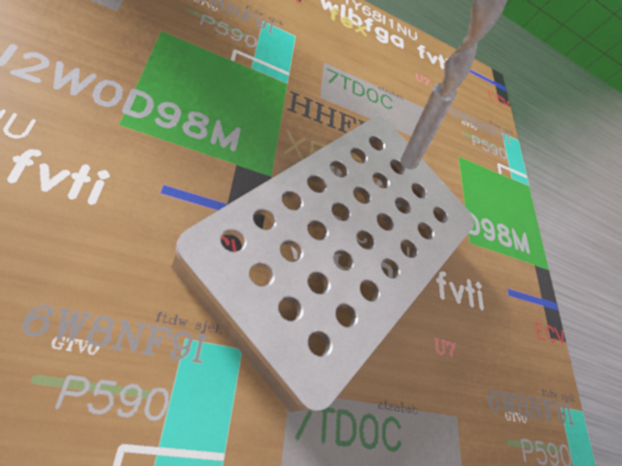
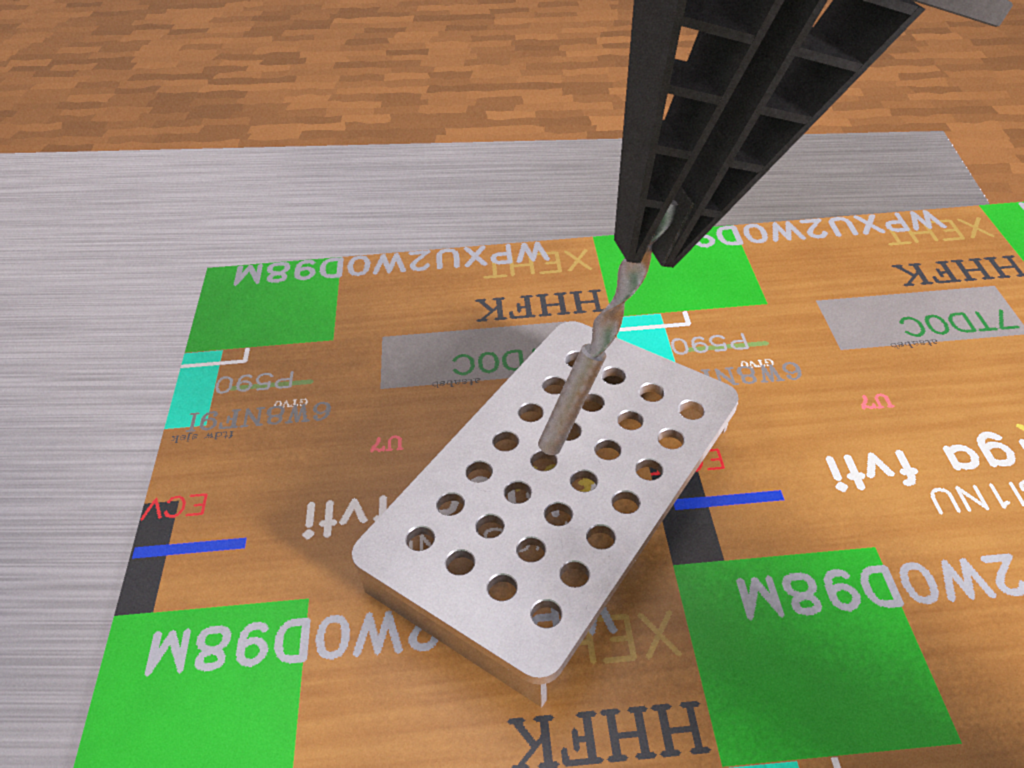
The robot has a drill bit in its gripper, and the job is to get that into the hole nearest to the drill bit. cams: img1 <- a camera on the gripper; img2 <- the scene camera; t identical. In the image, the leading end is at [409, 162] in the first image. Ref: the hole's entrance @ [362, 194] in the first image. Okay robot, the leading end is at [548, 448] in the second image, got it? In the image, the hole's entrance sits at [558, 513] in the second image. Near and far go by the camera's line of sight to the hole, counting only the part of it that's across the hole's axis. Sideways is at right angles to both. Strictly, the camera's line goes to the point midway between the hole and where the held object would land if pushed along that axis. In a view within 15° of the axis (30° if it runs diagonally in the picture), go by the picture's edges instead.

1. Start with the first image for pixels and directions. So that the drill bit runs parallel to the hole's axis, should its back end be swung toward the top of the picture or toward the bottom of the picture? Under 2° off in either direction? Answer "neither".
down
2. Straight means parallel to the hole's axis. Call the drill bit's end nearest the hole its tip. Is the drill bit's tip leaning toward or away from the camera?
It's leaning away from the camera.
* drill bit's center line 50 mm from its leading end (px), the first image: [453, 73]
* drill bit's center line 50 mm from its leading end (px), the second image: [603, 332]
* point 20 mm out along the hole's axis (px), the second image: [558, 480]
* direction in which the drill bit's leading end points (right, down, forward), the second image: [-0.30, 0.74, 0.60]
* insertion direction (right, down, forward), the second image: [0.04, 0.69, 0.72]
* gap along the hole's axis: 3.46 cm
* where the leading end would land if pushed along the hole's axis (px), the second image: [549, 508]
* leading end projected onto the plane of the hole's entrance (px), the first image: [367, 201]
